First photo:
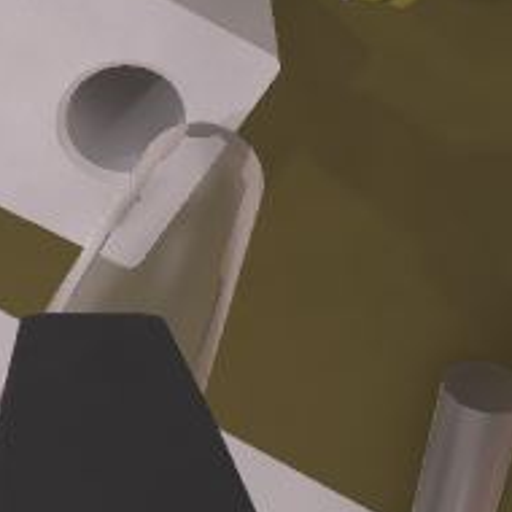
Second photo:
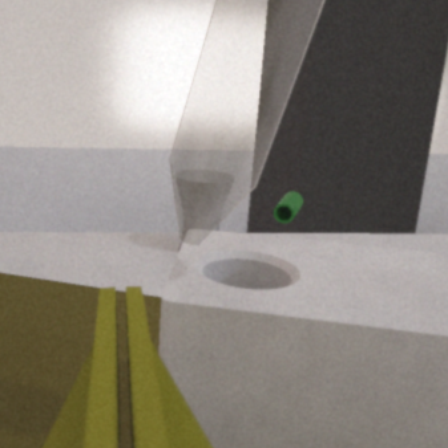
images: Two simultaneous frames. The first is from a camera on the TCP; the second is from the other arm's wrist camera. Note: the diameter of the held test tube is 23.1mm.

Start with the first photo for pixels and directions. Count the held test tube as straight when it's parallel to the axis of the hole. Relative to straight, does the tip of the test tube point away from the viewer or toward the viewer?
away

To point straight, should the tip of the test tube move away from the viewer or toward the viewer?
toward

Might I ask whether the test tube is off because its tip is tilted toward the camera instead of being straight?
No

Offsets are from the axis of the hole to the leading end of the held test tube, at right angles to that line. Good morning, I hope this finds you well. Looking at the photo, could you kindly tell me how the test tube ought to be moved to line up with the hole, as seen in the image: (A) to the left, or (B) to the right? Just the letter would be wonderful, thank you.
A

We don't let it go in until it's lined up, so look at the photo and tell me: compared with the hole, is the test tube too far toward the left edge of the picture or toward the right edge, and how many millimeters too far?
Toward the right edge, 18 mm

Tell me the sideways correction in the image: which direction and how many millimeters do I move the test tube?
Left, 18 mm

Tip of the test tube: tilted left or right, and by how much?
Right by 9°

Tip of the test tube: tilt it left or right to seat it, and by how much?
Left by 9°

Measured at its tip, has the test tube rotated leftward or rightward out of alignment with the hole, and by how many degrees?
Rightward, 9°
